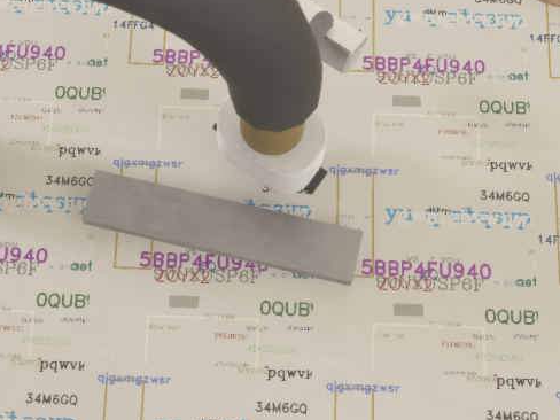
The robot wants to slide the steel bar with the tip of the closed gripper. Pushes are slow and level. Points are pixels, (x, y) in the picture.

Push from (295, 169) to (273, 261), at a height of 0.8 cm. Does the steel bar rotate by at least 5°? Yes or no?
Yes

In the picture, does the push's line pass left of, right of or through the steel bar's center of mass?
Right of it

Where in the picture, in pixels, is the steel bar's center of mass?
(222, 227)
